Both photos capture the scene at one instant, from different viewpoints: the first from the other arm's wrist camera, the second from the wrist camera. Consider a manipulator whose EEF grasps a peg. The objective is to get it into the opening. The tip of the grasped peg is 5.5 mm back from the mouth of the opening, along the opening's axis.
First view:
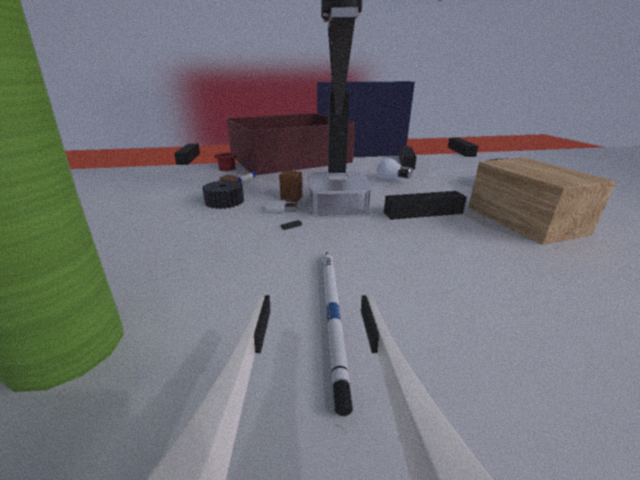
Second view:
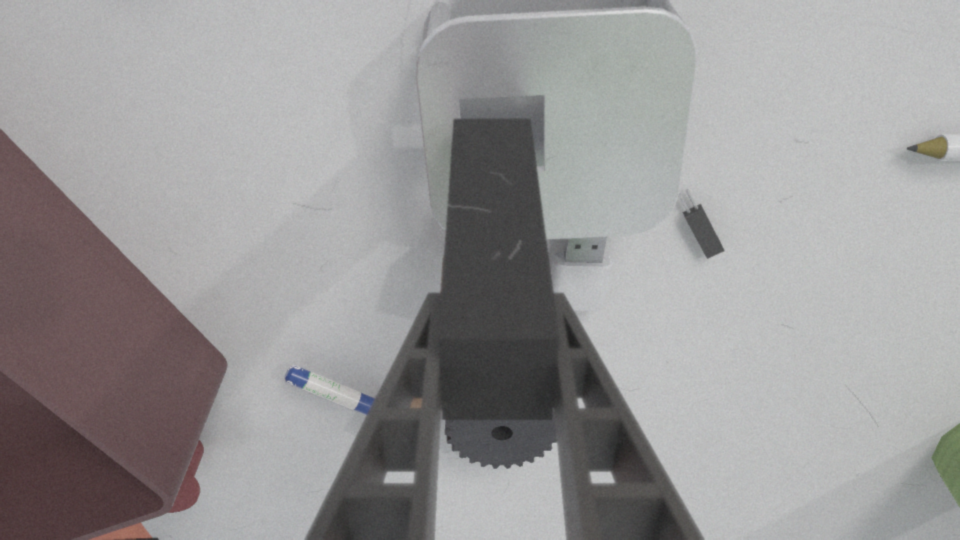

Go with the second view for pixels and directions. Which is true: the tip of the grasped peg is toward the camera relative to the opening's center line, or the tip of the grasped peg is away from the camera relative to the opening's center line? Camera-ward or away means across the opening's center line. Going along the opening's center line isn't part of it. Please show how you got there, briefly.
The second view: leading end at [491, 153], opening at [503, 136]
The first view: leading end at [336, 170], opening at [338, 176]
Let g be the gap along the axis, d the offset away from the second view's camera, and s the offset to the right in the second view
s ≈ -3.0 mm
In the second view it looks 3.8 mm out along the axis: 0.45 g + 0.89 d + 0.02 s = 3.8
In the first view it looks 6.1 mm out along the axis: 0.96 g - 0.04 d - 0.28 s = 6.1
Solving: g = 5.5 mm, d = 1.5 mm
=> Away

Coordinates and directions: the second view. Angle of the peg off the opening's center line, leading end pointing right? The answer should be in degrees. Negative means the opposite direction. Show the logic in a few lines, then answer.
Leading end at [491, 153]
50 mm back along its center line: [495, 280]
If it were straight, that would be at [495, 280]
The difference has a component of 0.0 px right
At about 5.37 px/mm, that's 0.0 / 5.37 = 0.0 mm
Its rear end leans asin(0.0 / 50) = 0° that way
=> 0

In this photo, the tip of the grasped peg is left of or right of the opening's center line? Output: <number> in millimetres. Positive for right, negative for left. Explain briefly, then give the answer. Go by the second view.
Leading end at [491, 153], opening at [503, 136]
Gap along the axis ≈ 5.5 mm
Pushed straight in, it lands at [491, 142]
Its miss has a component of 11.9 px left
Scale that way ≈ 4.03 px/mm
Offset = 11.9 / 4.03 = 3.0 mm
=> -3.0

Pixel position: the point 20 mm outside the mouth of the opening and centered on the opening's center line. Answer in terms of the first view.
[338, 157]

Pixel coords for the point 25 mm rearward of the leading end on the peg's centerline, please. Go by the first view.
[337, 146]

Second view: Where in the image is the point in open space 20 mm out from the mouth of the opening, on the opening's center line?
[505, 176]

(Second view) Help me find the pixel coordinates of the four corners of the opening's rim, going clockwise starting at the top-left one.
[458, 99], [545, 94], [544, 171], [464, 174]

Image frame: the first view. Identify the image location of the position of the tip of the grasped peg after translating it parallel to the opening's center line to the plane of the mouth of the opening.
[336, 175]
